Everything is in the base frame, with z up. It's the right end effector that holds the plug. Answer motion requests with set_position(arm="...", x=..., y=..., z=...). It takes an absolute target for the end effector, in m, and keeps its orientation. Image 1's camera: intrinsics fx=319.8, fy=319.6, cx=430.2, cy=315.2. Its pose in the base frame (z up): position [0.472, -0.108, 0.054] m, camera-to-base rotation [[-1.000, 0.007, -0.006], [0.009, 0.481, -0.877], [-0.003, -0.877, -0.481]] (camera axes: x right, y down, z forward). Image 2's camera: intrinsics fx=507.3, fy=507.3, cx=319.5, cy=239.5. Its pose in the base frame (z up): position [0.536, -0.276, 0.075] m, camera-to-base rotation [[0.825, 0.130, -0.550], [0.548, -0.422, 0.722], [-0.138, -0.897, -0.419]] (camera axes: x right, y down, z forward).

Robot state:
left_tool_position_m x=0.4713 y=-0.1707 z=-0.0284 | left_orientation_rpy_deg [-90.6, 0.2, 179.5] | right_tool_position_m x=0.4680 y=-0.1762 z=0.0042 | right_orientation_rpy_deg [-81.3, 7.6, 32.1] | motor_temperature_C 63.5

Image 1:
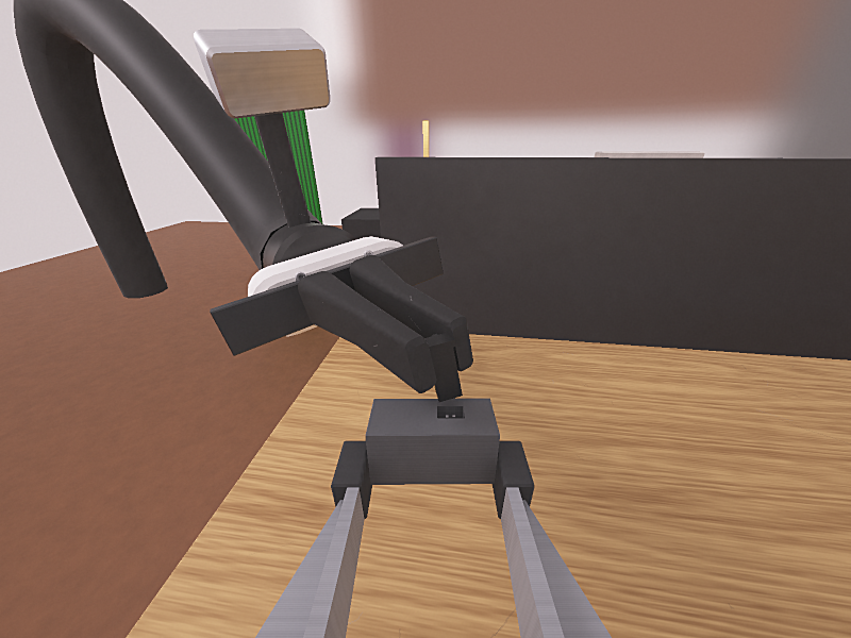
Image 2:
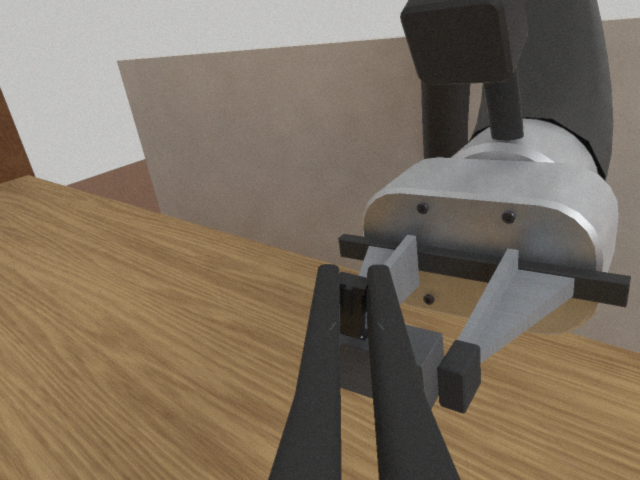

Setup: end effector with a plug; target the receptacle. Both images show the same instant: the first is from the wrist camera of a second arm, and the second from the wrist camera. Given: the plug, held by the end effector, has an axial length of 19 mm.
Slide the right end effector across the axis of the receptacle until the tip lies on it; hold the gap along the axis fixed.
set_position(arm="right", x=0.4678, y=-0.1726, z=0.0044)

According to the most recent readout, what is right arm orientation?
[-81.3, 7.6, 32.1]
